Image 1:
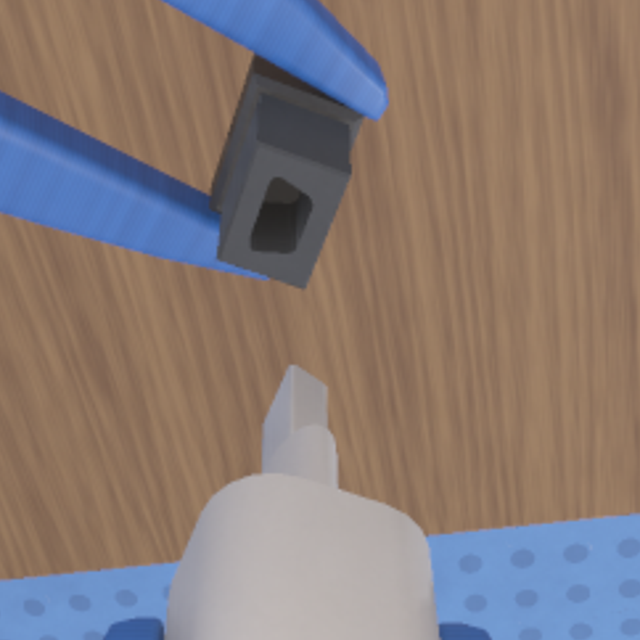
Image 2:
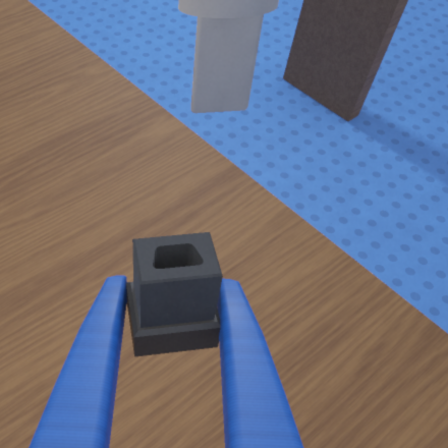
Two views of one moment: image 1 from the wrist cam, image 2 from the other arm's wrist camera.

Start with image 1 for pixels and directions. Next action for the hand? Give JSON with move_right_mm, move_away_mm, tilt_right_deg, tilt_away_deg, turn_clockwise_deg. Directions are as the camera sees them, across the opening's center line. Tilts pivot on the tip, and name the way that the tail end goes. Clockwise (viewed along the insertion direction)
{"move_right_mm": -2.3, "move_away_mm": -6.2, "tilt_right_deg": -1, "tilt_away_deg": 0, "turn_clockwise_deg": -2}
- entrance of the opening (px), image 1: (281, 220)
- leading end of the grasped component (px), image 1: (296, 401)
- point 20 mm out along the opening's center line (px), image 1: (277, 306)
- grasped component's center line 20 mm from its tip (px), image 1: (296, 519)
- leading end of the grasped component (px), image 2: (216, 103)
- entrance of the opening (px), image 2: (176, 255)
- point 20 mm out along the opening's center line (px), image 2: (183, 169)
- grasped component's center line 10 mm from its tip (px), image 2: (225, 34)
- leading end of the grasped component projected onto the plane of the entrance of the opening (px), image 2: (199, 237)
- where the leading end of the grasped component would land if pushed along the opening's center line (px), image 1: (299, 270)
